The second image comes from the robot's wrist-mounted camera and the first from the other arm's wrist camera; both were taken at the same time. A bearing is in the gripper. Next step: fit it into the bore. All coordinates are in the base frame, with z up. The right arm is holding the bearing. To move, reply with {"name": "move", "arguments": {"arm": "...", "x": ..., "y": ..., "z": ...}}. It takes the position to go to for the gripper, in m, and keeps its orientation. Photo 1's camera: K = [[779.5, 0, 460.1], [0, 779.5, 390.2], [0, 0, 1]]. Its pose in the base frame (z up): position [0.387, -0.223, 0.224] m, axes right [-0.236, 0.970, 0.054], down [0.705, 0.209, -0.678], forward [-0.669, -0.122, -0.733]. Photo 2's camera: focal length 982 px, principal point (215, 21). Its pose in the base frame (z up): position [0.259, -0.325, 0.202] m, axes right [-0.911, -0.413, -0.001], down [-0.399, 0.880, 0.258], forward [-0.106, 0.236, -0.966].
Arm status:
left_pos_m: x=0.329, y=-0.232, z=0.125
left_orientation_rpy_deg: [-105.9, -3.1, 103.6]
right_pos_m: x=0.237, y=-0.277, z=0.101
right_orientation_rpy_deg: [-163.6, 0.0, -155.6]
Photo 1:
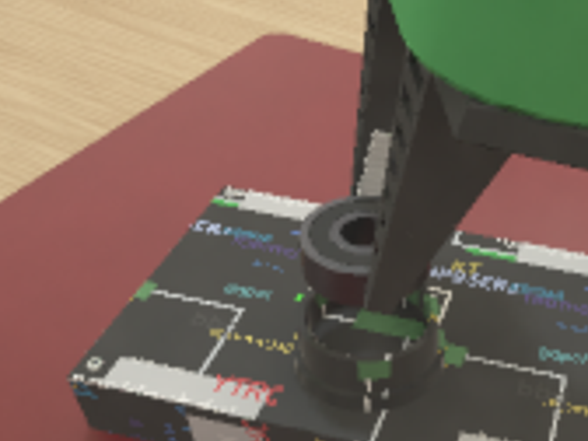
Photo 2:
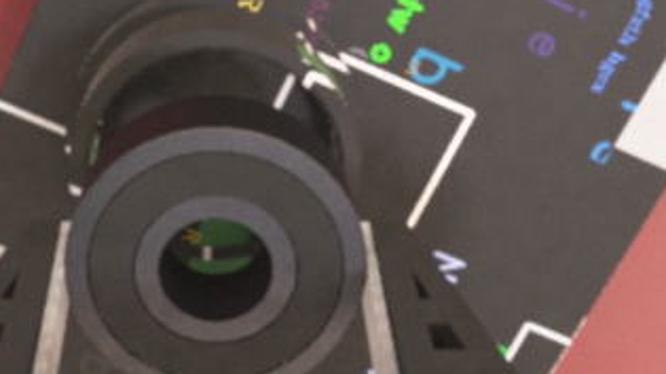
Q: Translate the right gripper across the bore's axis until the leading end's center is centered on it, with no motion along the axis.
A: {"name": "move", "arguments": {"arm": "right", "x": 0.237, "y": -0.277, "z": 0.101}}
